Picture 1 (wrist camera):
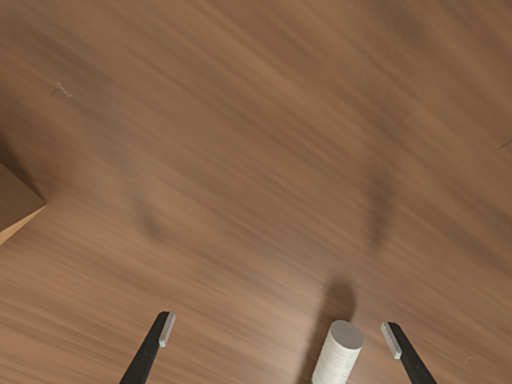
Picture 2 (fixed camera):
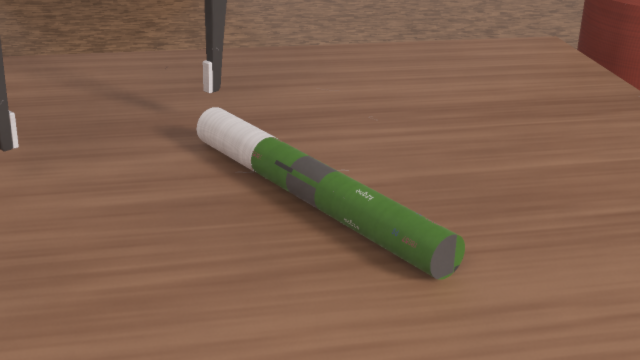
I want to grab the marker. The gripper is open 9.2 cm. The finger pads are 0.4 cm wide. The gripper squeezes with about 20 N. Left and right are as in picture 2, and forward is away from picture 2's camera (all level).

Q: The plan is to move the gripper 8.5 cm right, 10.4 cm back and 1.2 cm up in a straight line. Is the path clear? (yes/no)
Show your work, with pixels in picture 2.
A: Path of the gripper's tip: (118, 117) to (328, 209)
Height above the table: 1.6 cm to 2.8 cm
Nothing is in the way.
Answer: yes
